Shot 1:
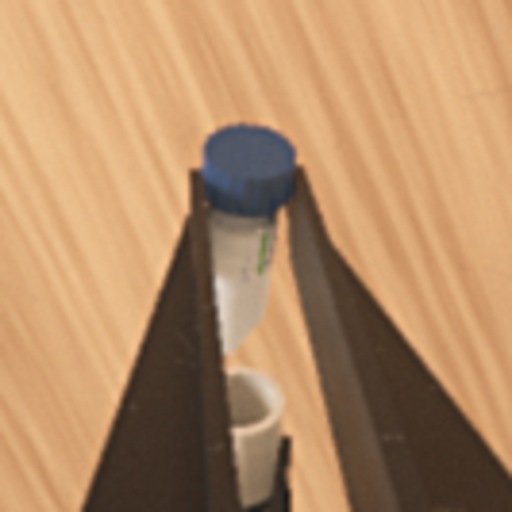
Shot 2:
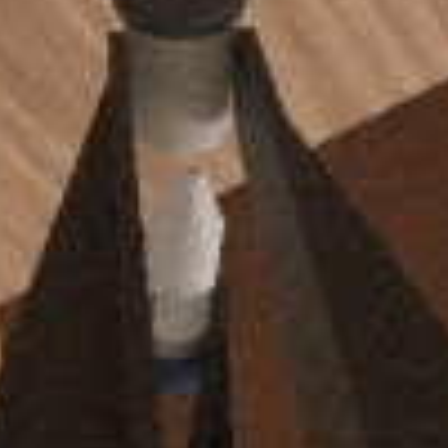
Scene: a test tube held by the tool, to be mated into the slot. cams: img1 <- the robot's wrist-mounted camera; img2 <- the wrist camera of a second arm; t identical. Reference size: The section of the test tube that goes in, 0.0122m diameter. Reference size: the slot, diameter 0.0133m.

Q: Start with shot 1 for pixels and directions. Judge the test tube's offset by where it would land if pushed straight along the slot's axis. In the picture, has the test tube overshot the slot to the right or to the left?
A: It has overshot to the left.
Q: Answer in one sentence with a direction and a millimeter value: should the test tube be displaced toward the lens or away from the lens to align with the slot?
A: It should be displaced 2.0 mm toward the lens.
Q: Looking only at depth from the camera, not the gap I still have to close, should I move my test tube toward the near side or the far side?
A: Toward the near side.
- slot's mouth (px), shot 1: [240, 399]
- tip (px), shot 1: [226, 348]
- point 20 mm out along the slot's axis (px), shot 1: [241, 324]
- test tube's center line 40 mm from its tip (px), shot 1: [247, 176]
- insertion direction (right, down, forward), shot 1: [-0.02, 0.81, 0.58]
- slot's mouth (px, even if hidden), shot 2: [176, 121]
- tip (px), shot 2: [193, 171]
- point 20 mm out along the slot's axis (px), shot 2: [174, 218]
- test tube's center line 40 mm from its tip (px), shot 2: [169, 342]
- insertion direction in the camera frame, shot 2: [0.04, -0.82, -0.57]
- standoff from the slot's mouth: 11.6 mm
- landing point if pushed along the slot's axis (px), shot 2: [194, 113]
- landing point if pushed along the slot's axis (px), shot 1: [226, 391]
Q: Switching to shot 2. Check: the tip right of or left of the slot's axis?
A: right
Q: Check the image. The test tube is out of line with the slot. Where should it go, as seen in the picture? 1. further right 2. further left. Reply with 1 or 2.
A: 2
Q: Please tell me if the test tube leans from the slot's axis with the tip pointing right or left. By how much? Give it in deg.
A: right, 4.5 degrees
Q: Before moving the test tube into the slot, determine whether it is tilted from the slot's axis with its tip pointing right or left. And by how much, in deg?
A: right, 4.5 degrees
